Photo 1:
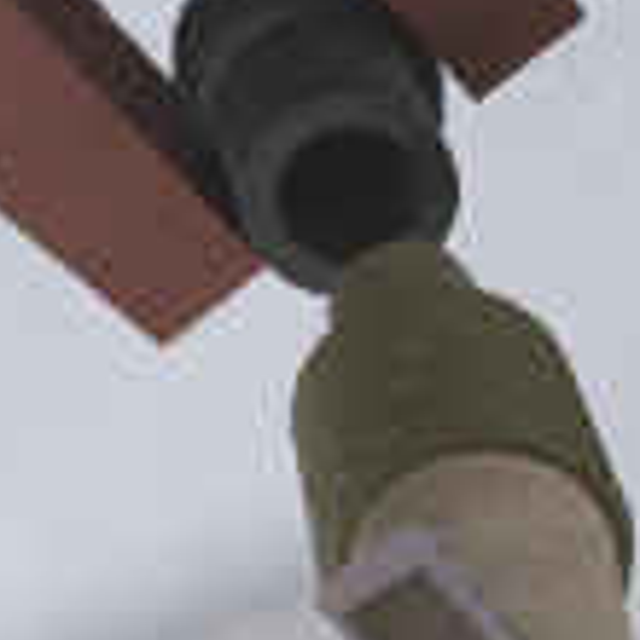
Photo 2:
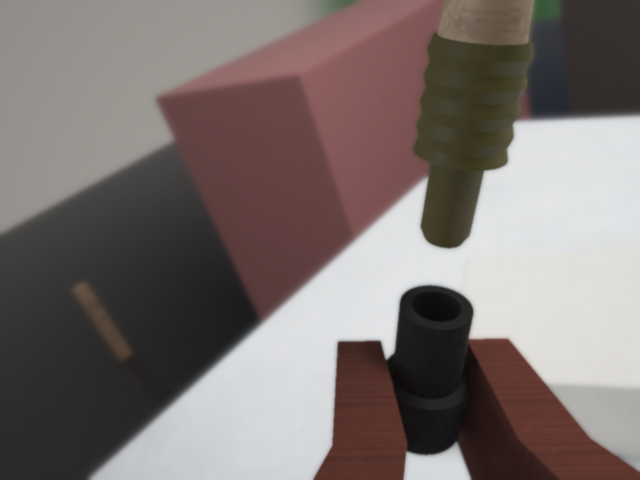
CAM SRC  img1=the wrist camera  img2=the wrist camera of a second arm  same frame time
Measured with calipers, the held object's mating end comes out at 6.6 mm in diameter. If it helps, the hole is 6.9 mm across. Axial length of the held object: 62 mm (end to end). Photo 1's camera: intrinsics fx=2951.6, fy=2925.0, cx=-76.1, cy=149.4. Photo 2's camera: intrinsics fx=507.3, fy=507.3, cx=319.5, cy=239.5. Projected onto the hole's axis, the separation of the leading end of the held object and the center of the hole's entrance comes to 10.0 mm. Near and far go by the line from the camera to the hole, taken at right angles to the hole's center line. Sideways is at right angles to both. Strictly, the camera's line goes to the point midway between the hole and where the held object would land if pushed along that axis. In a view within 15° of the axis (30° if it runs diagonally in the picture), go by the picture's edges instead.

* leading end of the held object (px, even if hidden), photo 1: (399, 297)
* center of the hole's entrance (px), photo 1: (349, 196)
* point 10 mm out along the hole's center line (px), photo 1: (379, 272)
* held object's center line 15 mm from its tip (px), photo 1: (444, 448)
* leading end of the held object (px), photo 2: (443, 238)
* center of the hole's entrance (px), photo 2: (436, 305)
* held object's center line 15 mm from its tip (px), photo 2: (464, 128)
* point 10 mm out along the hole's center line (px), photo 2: (445, 244)
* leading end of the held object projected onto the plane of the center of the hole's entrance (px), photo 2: (434, 299)
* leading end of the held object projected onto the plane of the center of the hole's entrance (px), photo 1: (367, 218)

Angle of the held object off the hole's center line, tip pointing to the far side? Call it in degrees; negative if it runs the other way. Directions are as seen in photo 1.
-1

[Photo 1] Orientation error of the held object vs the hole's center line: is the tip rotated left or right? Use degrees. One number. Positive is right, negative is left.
2

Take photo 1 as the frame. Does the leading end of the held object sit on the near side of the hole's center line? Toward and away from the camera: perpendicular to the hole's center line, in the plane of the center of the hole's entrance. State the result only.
no

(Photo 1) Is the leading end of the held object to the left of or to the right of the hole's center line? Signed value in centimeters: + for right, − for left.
0.0
